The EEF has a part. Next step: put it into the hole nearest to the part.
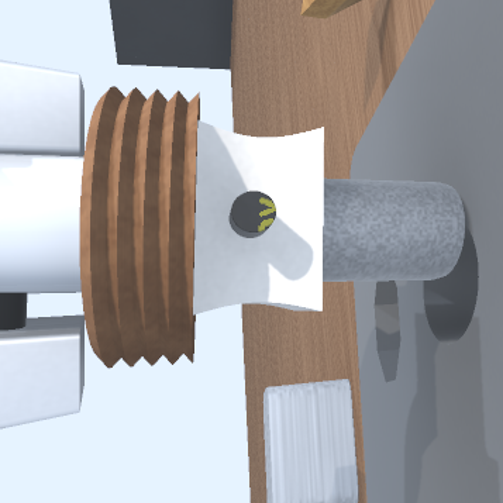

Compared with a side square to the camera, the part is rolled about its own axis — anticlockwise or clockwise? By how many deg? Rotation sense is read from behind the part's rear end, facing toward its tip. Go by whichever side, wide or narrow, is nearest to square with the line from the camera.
anticlockwise, 5 degrees
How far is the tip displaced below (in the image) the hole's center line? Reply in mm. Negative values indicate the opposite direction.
-7
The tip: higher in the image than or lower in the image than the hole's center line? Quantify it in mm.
higher, 7 mm
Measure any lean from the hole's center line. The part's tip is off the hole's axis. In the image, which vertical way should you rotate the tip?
Up
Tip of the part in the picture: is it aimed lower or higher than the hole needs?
lower
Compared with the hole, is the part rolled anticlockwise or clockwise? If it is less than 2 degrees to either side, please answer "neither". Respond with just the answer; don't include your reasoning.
clockwise
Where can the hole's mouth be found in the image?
[447, 282]
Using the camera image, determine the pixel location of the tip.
[440, 231]
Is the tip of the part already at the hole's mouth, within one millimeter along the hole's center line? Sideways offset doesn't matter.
yes
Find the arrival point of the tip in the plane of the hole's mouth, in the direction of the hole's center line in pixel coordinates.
[446, 231]
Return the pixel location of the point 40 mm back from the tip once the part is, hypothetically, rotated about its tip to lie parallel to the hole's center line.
[102, 242]
